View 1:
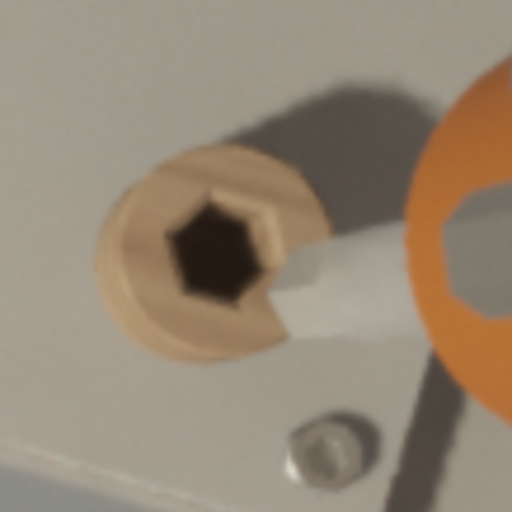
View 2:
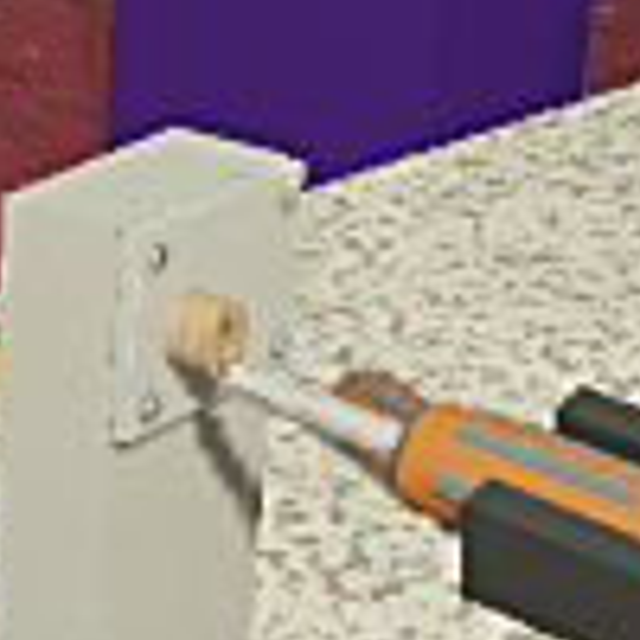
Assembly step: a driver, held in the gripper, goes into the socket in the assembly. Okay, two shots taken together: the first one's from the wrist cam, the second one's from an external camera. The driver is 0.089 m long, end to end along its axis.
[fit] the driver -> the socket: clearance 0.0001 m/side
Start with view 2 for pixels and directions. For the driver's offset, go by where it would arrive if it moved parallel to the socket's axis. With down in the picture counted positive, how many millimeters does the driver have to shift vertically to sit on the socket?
-6.2 mm

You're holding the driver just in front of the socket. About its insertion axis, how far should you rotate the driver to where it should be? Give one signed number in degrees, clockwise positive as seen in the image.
+17°

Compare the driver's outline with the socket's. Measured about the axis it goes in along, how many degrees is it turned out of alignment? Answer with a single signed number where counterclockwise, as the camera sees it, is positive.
+17 degrees

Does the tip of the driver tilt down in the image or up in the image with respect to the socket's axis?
Up

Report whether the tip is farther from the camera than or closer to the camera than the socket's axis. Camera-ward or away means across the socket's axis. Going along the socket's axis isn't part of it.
Farther

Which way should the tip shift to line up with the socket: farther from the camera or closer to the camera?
Closer

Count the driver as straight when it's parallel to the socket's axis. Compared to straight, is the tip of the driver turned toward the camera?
Yes

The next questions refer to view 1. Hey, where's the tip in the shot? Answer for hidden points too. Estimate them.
(316, 294)

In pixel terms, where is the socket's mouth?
(226, 249)

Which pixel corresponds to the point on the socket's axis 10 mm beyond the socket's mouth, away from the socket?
(259, 233)

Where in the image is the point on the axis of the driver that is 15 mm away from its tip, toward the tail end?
(404, 278)

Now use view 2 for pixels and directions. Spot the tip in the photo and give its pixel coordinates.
(232, 377)

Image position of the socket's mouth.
(227, 340)

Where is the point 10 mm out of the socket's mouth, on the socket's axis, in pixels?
(273, 353)

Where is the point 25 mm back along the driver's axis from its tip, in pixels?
(348, 423)

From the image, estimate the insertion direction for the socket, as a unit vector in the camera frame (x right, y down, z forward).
[-0.77, -0.29, 0.57]

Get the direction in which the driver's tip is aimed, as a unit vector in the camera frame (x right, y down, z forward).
[-0.77, -0.37, 0.52]

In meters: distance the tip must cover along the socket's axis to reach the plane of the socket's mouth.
0.0026 m

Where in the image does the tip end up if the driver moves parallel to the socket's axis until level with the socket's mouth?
(220, 374)

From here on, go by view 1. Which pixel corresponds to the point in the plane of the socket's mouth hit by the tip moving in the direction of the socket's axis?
(306, 297)

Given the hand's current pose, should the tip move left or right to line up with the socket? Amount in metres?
0.0053 m left

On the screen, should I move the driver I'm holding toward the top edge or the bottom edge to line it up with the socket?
top

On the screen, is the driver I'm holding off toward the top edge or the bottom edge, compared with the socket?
bottom
